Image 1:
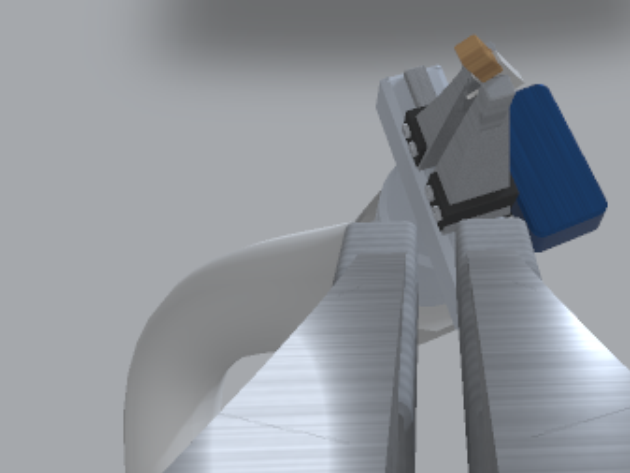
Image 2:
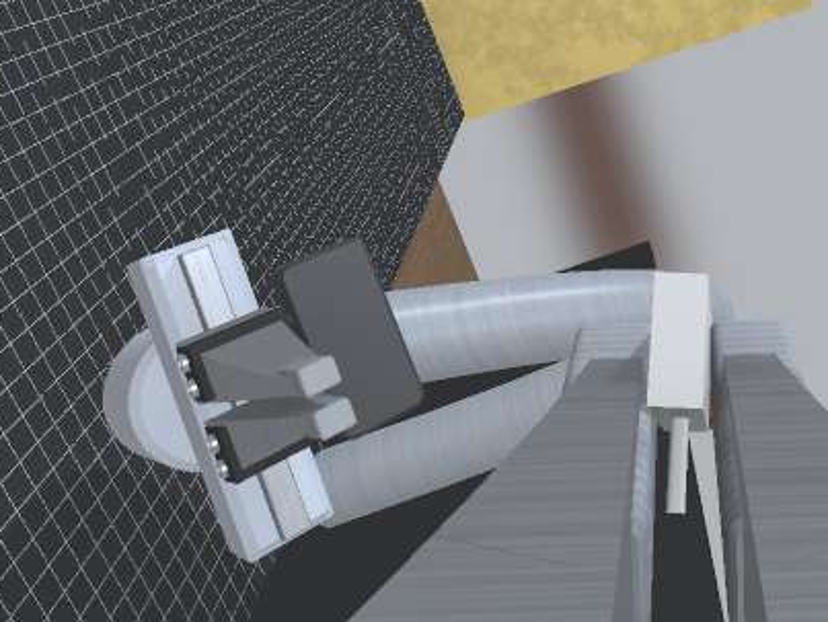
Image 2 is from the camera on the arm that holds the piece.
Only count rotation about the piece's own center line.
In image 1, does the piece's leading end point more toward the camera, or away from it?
Toward
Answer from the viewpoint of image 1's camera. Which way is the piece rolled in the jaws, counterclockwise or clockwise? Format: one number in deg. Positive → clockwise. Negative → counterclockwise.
-4
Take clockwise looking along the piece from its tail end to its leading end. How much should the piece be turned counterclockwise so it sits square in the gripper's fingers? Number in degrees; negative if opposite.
4
